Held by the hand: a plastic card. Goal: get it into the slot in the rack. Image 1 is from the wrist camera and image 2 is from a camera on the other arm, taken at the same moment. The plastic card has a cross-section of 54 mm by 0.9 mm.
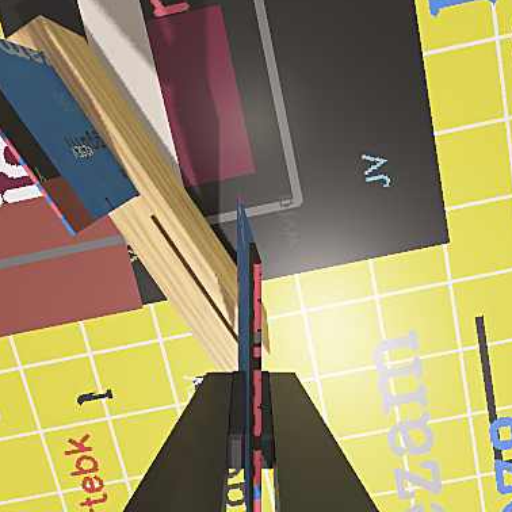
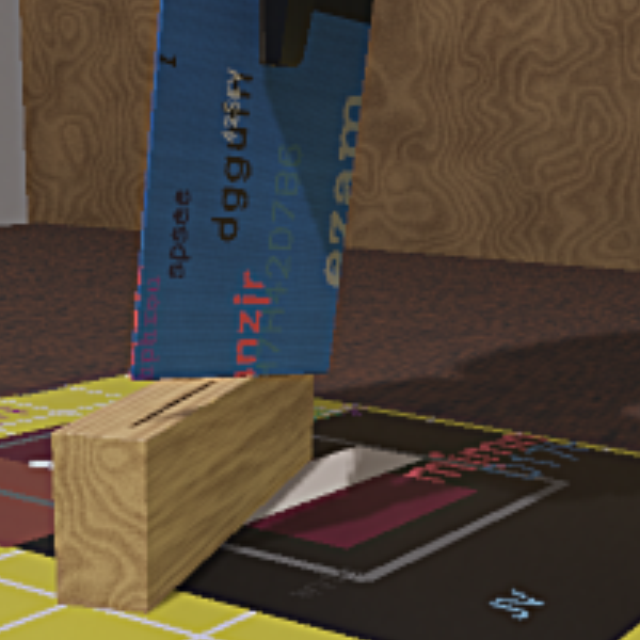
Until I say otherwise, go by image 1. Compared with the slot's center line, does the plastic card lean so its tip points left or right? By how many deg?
2° left
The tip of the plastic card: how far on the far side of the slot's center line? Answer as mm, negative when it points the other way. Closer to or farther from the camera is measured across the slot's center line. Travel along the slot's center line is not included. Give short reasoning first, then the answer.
Image 1: tip at [238, 277], slot at [196, 281]
Image 2: tip at [235, 376], slot at [177, 401]
Let g be the gap along the axis, d the offset away from image 1's camera, and s the offset to the right in image 1
s ≈ 13.4 mm
In image 1 it looks -5.3 mm out along the axis: 0.38 g + 0.92 d - 0.11 s = -5.3
In image 2 it looks 5.3 mm out along the axis: 0.98 g - 0.09 d - 0.18 s = 5.3
Solving: g = 7.2 mm, d = -7.1 mm
=> -7.1
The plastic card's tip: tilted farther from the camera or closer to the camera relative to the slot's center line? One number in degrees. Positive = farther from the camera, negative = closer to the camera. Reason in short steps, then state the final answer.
If it were straight, the plastic card would be seen about 21° from end-on
It's seen about 16° from end-on
Its tail end leans 21 - 16 = 5° closer to the camera, so its tip points farther from the camera
=> +5
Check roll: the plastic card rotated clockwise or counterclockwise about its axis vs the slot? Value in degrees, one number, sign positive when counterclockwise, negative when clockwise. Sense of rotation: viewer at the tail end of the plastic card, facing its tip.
-33
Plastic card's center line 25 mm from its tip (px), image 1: [241, 304]
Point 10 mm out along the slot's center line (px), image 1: [192, 292]
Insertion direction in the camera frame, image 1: [0.00, -0.15, 0.99]
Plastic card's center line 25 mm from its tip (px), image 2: [248, 257]
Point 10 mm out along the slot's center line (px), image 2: [177, 355]
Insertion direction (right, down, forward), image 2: [-0.05, 0.95, 0.29]
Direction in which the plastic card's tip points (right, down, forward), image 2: [-0.14, 0.95, 0.27]
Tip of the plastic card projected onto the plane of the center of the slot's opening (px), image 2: [235, 410]
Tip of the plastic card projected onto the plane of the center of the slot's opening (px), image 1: [239, 269]
